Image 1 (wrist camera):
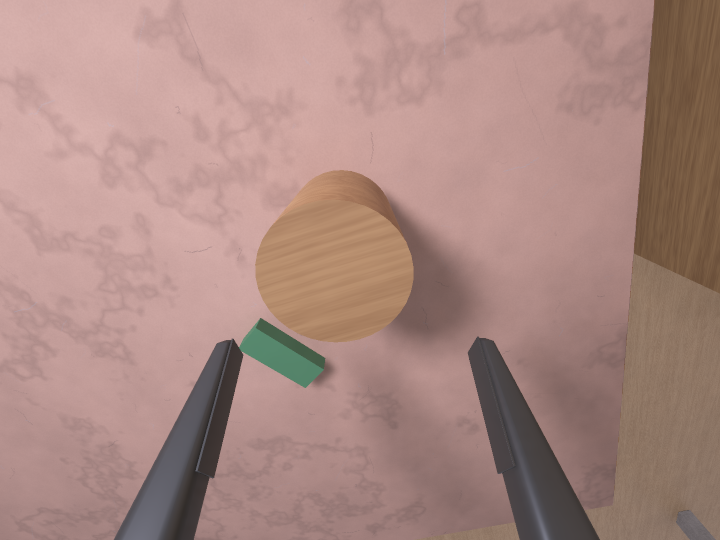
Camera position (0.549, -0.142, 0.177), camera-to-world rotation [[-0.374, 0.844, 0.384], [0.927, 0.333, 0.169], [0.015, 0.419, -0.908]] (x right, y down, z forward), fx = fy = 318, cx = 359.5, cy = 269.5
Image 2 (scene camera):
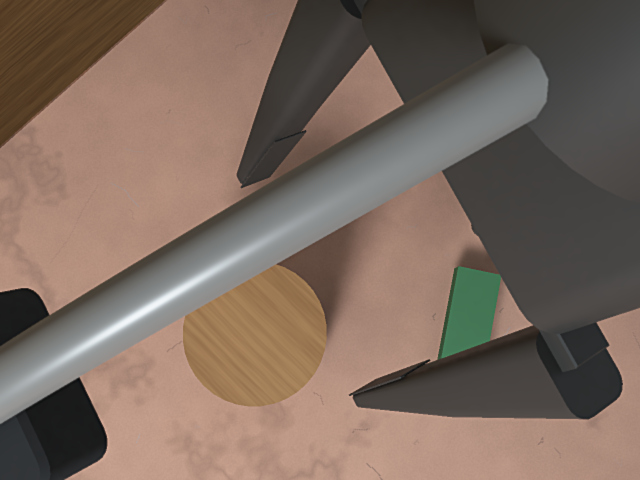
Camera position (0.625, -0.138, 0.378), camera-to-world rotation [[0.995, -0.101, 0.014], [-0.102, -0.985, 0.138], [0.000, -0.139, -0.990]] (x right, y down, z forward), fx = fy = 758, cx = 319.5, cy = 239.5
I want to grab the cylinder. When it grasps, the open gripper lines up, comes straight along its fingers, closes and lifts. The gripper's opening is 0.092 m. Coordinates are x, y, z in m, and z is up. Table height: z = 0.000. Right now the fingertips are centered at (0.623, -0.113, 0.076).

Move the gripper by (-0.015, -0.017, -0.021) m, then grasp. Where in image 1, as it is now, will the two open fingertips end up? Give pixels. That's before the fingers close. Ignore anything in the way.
(223, 276) and (440, 275)

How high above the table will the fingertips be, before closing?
0.055 m

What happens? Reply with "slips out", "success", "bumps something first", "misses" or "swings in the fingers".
success
